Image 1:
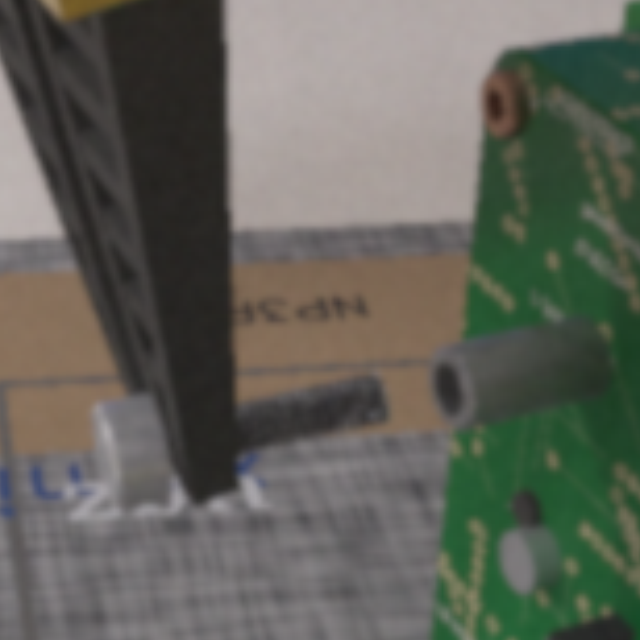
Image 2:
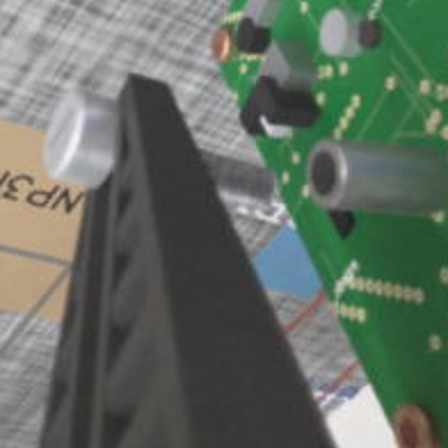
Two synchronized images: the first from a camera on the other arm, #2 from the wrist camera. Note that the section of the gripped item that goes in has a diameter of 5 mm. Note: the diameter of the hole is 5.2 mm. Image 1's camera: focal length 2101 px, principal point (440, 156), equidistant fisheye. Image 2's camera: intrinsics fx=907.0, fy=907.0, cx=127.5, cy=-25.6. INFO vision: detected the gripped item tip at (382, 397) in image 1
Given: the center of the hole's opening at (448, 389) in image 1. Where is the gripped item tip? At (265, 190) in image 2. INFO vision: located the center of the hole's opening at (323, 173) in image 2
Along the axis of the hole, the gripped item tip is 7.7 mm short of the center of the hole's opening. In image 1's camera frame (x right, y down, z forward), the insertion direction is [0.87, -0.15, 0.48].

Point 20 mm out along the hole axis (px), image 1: (247, 435)
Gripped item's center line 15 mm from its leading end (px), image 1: (217, 433)
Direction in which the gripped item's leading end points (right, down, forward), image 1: [0.94, -0.18, 0.30]
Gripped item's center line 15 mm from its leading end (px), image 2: (147, 156)
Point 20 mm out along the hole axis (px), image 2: (165, 163)
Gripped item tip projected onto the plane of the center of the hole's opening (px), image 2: (324, 193)
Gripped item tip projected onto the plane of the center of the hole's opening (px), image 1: (457, 380)

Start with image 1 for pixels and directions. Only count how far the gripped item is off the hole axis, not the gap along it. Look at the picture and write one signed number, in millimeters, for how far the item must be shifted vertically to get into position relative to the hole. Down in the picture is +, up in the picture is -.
+1 mm

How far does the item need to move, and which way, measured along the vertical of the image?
1 mm toward the bottom

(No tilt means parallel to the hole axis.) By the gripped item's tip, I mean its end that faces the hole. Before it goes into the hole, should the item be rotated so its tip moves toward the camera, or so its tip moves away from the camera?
It should be rotated so its tip moves away from the camera.
